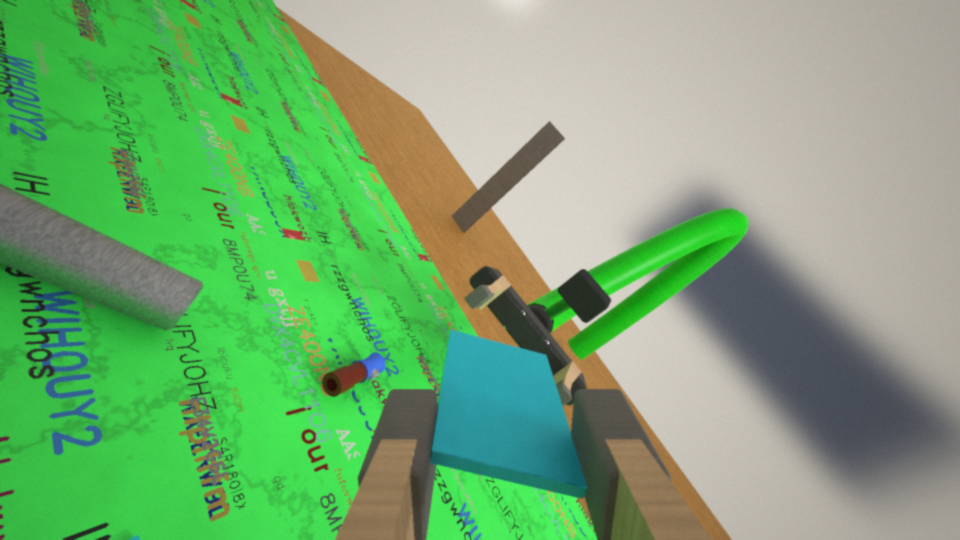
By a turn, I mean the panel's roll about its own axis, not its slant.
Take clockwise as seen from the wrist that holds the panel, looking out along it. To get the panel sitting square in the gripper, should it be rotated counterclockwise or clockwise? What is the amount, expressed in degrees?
counterclockwise, 16°
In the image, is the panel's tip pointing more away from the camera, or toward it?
away
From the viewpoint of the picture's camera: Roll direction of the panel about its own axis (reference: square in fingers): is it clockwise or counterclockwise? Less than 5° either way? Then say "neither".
clockwise
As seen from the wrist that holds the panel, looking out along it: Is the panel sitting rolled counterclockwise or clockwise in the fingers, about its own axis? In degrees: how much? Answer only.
clockwise, 16°
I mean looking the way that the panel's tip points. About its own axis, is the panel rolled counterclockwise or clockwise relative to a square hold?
clockwise
